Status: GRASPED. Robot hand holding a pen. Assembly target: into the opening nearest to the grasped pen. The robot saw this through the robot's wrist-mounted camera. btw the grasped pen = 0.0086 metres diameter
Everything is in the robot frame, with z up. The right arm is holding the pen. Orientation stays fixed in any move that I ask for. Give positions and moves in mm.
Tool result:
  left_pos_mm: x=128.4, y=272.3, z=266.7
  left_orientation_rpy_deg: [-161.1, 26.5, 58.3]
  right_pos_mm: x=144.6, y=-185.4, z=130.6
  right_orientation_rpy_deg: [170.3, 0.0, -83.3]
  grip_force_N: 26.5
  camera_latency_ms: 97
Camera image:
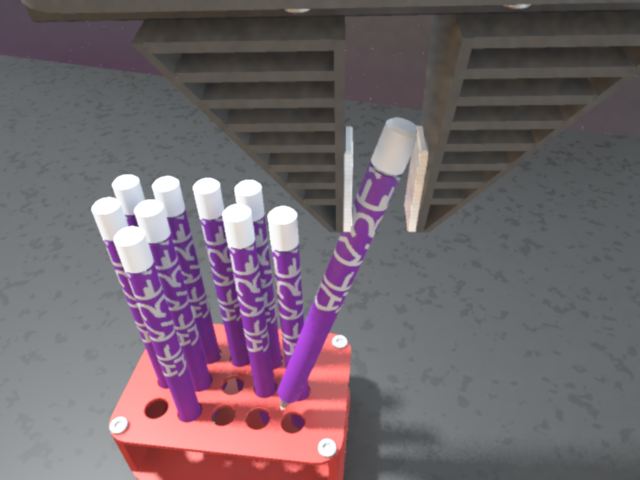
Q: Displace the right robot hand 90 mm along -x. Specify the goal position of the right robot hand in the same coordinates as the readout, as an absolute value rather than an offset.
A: x=54.6, y=-185.4, z=130.6
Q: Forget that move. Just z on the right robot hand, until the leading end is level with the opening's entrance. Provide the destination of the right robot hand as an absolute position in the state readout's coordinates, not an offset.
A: x=144.6, y=-185.4, z=124.1
